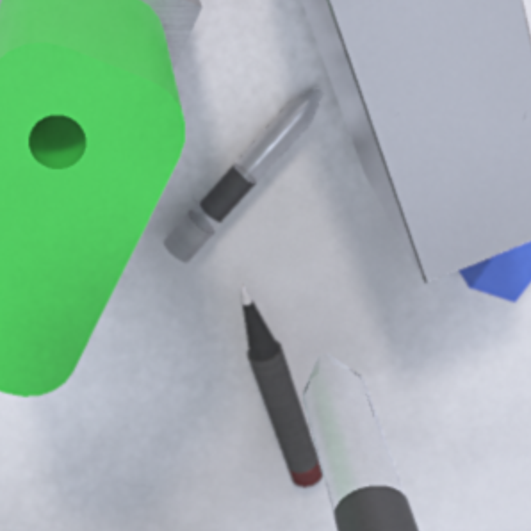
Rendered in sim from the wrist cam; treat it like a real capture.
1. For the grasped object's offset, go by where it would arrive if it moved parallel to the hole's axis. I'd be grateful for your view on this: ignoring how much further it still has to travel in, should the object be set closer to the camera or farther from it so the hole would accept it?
closer
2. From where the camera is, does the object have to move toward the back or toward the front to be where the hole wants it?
front
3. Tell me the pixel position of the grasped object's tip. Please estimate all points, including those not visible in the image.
(324, 359)
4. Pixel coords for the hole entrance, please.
(57, 142)
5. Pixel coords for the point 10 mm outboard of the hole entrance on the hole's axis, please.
(56, 167)
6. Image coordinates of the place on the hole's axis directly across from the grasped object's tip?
(52, 250)
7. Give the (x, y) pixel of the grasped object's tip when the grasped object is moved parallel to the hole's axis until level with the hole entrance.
(282, 241)
